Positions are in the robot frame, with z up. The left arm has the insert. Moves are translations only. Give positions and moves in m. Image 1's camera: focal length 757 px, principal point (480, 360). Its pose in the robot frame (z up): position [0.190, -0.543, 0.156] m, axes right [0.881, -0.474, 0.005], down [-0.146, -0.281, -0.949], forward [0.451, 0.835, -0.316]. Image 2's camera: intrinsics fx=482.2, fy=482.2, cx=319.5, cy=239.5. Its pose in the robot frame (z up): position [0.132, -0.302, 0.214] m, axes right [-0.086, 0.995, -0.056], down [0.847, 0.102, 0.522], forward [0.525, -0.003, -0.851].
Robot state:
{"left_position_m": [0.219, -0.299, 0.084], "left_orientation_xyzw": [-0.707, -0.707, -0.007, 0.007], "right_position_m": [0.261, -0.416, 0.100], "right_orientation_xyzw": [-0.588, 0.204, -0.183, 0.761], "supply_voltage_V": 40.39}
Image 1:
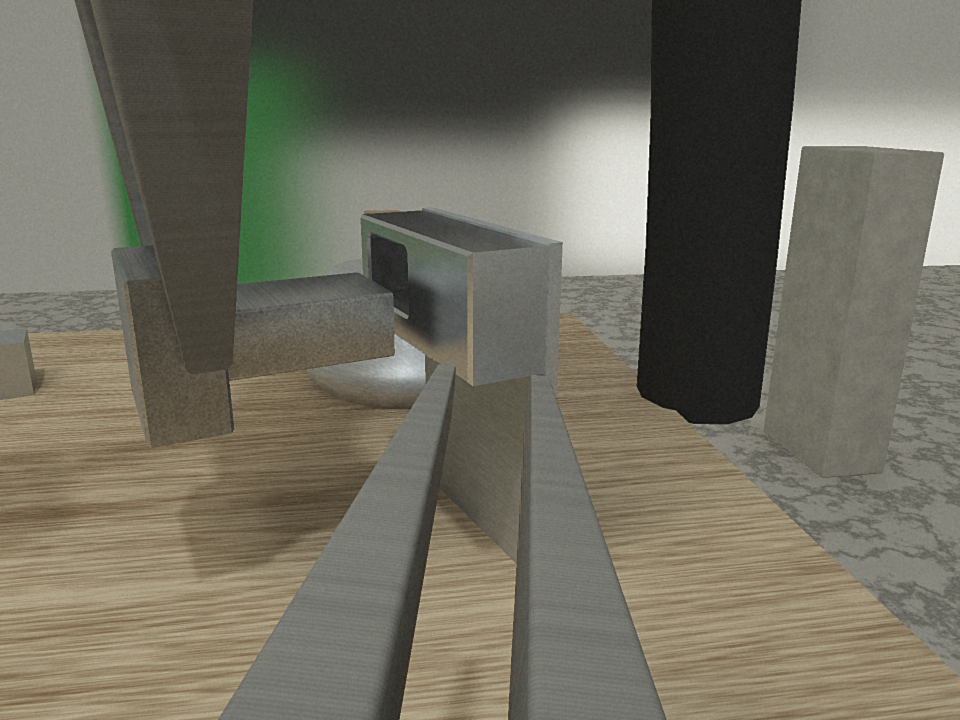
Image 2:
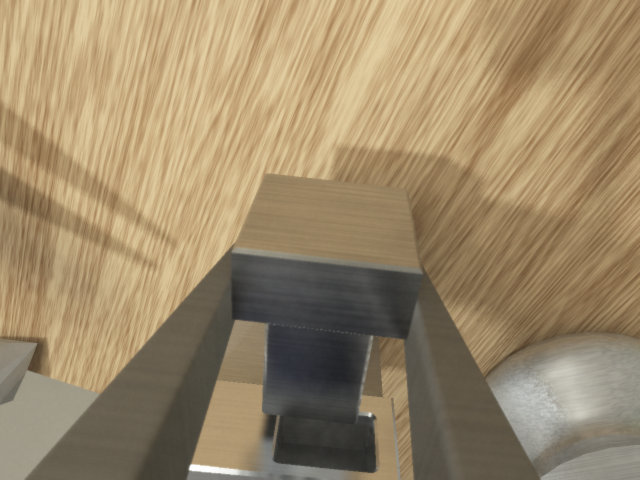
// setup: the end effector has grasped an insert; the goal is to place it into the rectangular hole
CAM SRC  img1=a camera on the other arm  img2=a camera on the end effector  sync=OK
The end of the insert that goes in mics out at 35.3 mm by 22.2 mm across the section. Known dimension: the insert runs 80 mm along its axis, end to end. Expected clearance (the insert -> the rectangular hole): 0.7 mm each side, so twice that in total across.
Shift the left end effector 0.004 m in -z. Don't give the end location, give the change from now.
[0.000, 0.000, -0.004]
